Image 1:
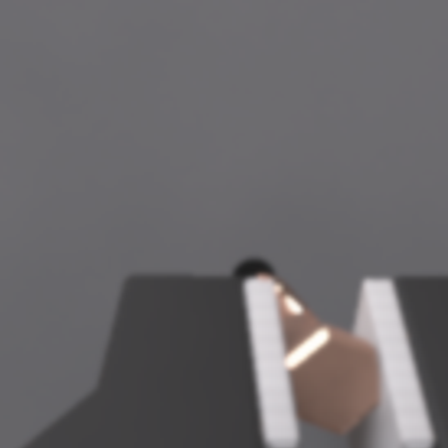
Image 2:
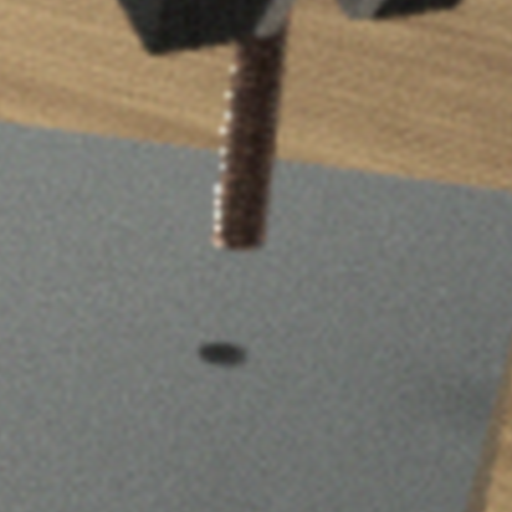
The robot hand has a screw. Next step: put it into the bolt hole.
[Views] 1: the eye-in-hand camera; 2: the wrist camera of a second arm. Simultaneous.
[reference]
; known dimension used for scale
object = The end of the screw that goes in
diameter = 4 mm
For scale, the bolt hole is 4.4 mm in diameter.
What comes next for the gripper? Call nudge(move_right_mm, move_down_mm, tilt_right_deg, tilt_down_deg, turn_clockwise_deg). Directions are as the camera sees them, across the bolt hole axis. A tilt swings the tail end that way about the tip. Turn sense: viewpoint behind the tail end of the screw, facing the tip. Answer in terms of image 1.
nudge(-0.1, 0.1, 1, 0, 0)
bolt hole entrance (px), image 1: (253, 280)
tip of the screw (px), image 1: (268, 296)
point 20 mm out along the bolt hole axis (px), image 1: (288, 325)
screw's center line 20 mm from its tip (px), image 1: (307, 347)
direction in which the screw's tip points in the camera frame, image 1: [-0.01, -0.06, 1.00]
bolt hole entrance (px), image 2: (224, 354)
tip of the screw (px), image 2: (238, 242)
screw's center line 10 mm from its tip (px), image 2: (253, 105)
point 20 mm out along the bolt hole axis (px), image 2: (257, 87)
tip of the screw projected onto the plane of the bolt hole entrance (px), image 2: (225, 353)
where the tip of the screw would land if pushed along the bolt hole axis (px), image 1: (255, 278)
